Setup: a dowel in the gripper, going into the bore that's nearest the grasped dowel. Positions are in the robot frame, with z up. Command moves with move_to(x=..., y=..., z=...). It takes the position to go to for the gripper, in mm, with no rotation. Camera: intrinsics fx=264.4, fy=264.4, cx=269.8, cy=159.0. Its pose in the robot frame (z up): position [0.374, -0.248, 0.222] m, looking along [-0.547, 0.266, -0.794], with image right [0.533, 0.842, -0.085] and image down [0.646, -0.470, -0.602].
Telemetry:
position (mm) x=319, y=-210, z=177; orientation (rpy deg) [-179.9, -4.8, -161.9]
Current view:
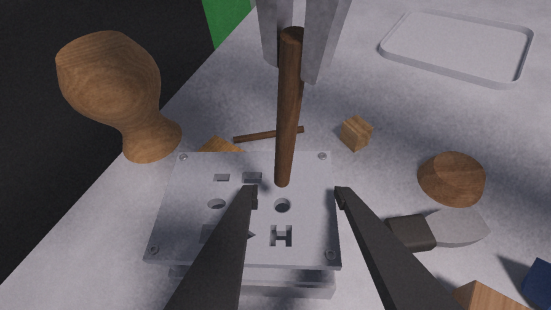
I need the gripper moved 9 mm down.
move_to(x=319, y=-210, z=168)

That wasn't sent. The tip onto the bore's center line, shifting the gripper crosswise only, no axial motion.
move_to(x=317, y=-210, z=177)
